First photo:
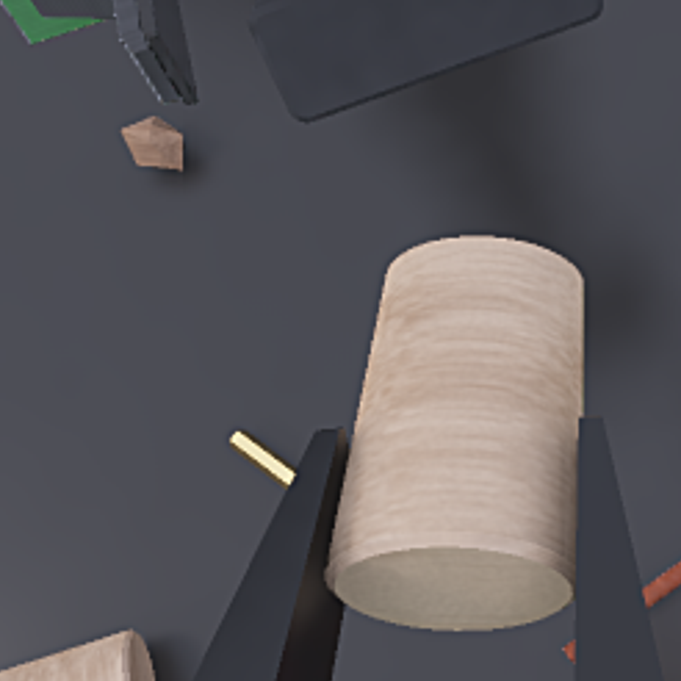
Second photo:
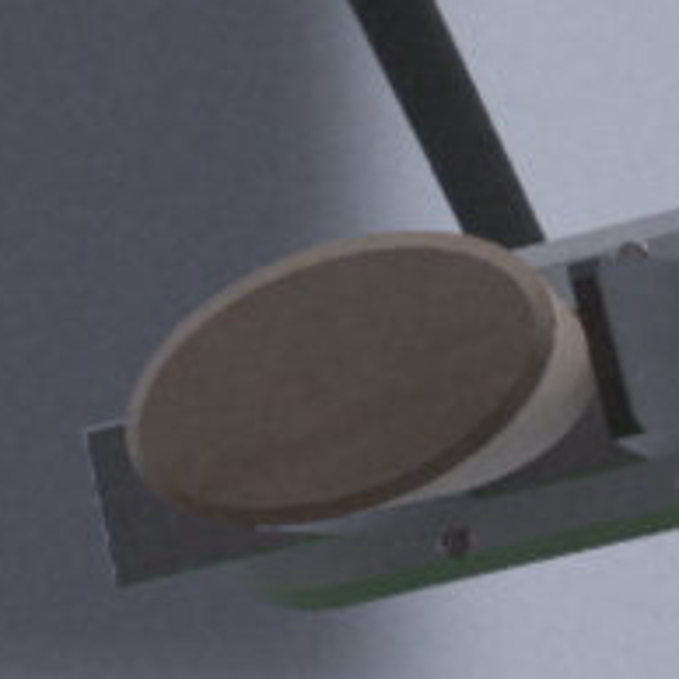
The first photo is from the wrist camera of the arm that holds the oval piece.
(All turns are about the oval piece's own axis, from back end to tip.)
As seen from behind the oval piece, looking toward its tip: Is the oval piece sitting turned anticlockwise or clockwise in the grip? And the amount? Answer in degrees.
clockwise, 6.3°
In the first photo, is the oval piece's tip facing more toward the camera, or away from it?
away
